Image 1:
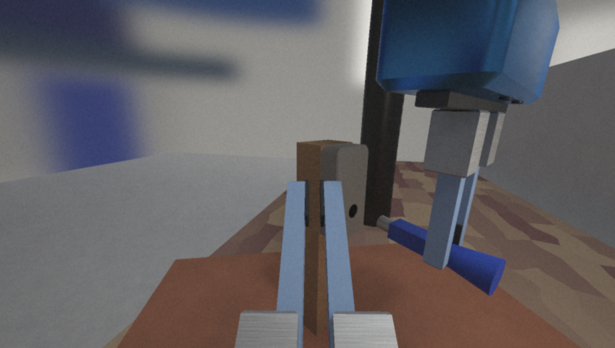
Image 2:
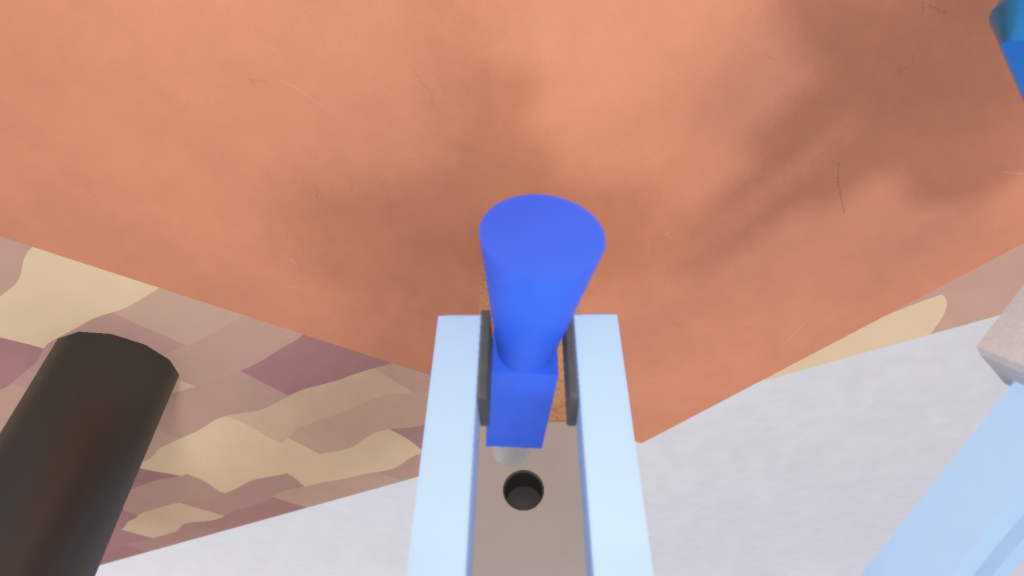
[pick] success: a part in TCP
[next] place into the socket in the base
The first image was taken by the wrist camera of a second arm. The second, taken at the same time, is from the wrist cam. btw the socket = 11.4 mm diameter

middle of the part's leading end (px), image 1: (380, 221)
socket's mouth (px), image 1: (353, 211)
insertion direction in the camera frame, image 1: [-0.68, -0.18, 0.71]
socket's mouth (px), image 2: (523, 489)
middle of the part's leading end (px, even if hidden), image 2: (510, 448)
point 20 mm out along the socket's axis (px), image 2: (522, 462)
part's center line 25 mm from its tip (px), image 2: (518, 398)
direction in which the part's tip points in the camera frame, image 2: [-0.07, 0.67, 0.74]
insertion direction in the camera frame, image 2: [0.03, 0.63, 0.78]
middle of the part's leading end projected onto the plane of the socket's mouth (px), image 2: (512, 482)
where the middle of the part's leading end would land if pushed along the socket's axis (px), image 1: (355, 212)

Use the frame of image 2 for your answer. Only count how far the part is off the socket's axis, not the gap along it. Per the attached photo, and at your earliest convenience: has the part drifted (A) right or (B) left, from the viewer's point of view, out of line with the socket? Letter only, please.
B

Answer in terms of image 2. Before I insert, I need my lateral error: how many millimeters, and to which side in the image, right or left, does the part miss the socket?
3.2 mm, left

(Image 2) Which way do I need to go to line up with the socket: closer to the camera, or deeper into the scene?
Closer to the camera.

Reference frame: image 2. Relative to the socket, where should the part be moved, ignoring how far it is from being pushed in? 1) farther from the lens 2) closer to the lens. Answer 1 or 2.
2

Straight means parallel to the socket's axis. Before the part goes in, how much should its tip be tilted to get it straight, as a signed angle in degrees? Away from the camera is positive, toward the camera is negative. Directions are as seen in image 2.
+3°

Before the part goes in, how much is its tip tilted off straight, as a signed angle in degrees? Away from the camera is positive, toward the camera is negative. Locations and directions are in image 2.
-3°

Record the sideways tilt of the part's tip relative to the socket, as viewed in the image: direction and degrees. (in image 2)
Left, 6°

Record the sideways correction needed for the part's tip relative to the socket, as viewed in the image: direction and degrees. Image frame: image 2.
Right, 6°
